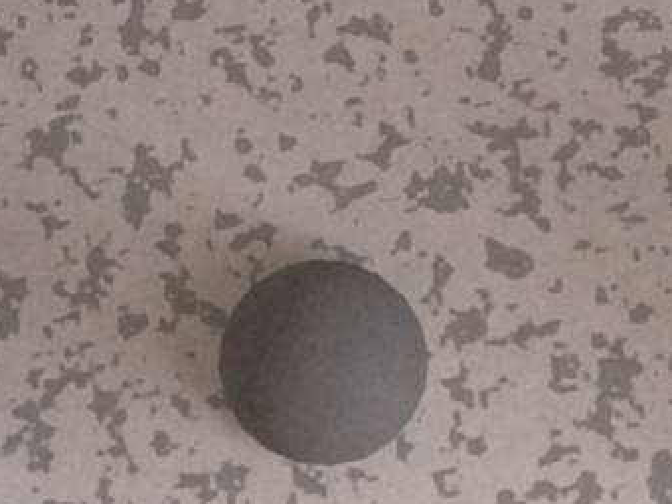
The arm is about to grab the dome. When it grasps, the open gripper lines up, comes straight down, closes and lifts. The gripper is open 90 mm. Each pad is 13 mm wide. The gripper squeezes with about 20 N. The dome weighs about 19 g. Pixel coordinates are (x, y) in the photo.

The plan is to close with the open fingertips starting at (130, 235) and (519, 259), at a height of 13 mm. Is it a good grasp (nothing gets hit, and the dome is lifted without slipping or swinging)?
No
